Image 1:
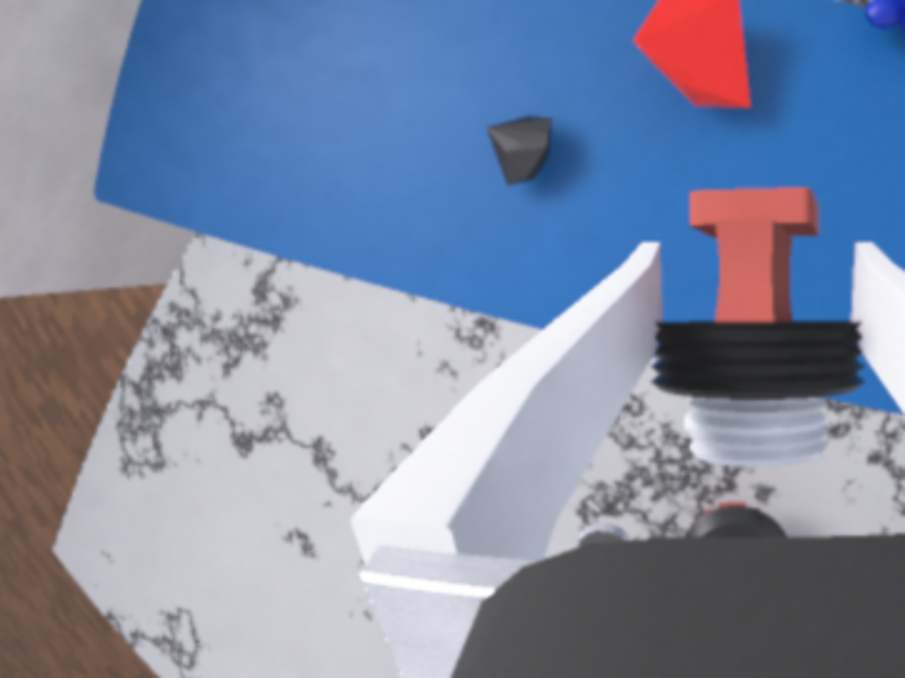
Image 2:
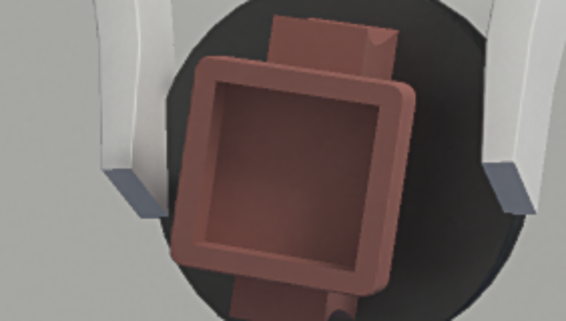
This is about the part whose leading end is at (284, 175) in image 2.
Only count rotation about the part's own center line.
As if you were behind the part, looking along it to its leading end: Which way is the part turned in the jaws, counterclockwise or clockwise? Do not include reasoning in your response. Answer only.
counterclockwise
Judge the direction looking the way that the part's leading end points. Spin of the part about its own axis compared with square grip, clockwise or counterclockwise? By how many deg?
counterclockwise, 10°
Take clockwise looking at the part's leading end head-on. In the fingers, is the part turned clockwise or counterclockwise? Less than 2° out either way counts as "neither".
clockwise
